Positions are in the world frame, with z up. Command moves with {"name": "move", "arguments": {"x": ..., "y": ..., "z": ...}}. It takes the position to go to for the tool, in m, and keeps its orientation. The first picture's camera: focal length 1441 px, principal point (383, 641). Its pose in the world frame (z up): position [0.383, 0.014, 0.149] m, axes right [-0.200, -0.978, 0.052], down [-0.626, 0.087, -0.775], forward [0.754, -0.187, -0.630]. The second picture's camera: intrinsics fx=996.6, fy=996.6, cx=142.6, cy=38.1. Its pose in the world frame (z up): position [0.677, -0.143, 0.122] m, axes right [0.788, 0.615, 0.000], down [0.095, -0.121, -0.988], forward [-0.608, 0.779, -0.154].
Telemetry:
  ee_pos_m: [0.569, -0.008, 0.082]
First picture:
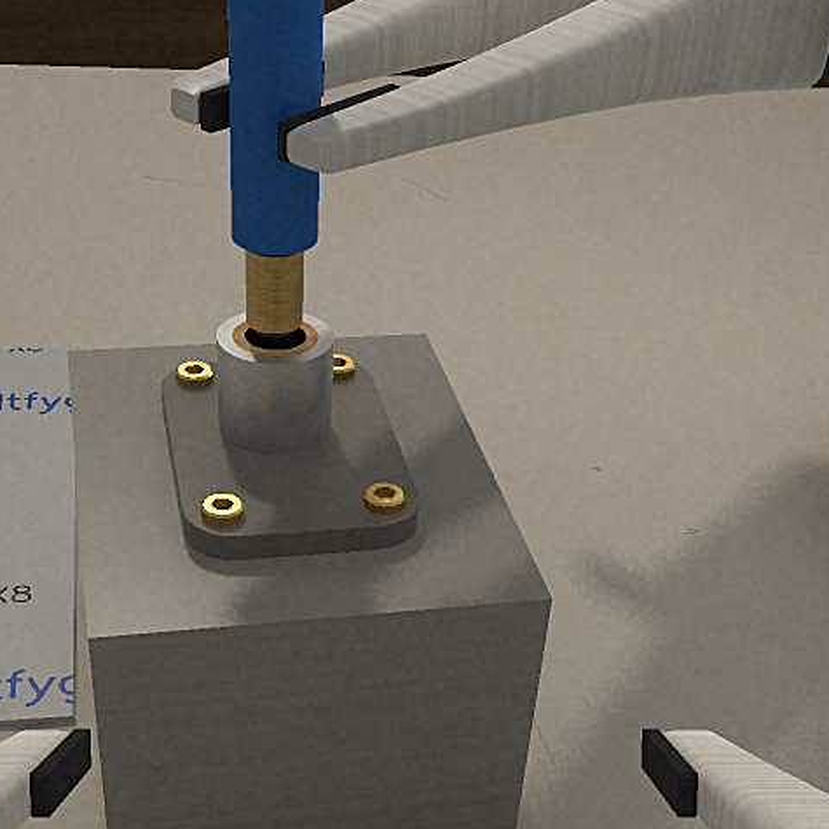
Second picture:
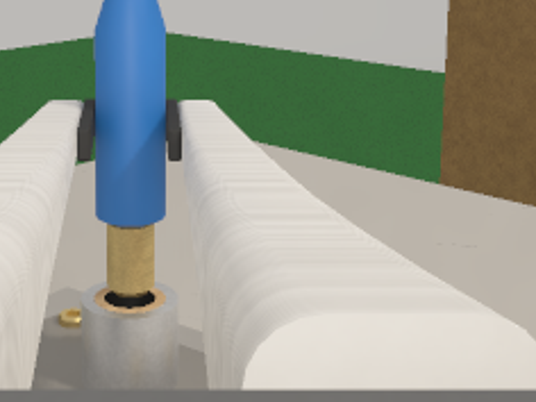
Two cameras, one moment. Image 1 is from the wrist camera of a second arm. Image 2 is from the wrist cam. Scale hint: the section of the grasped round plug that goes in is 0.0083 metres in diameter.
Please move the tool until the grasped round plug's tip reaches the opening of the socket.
{"name": "move", "arguments": {"x": 0.569, "y": -0.008, "z": 0.081}}
